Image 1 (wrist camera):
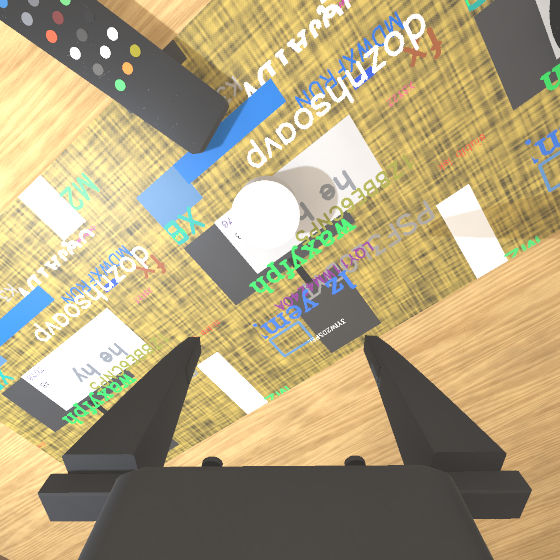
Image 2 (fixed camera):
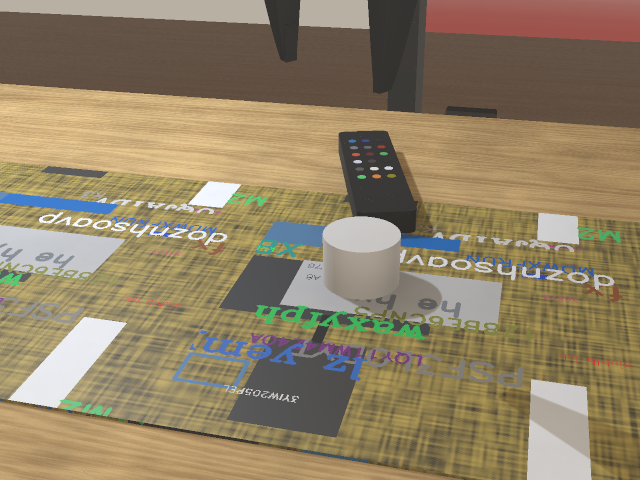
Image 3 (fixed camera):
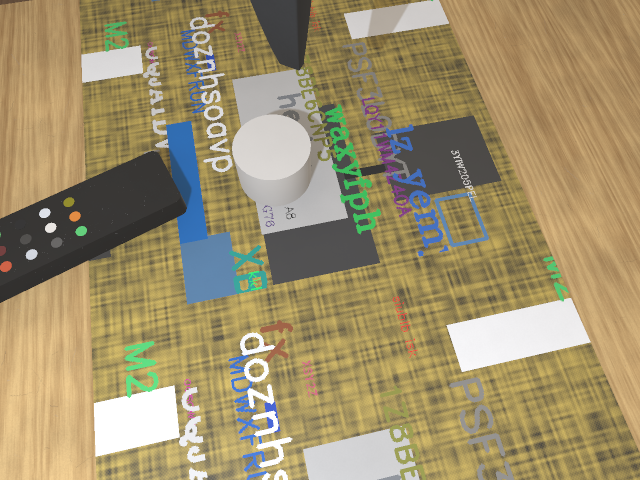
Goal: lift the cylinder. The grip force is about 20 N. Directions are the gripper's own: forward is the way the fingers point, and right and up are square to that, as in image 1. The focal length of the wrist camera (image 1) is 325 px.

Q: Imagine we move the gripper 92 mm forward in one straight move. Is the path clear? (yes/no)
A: yes

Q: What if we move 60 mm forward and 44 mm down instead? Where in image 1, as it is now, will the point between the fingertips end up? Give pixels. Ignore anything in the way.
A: (282, 346)

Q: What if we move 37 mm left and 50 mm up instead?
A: (189, 239)

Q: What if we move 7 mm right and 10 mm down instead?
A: (297, 361)

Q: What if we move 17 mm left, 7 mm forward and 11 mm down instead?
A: (247, 354)

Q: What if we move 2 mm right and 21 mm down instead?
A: (286, 380)

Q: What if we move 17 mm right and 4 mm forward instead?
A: (317, 338)

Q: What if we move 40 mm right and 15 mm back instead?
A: (378, 363)

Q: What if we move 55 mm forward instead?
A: (281, 291)
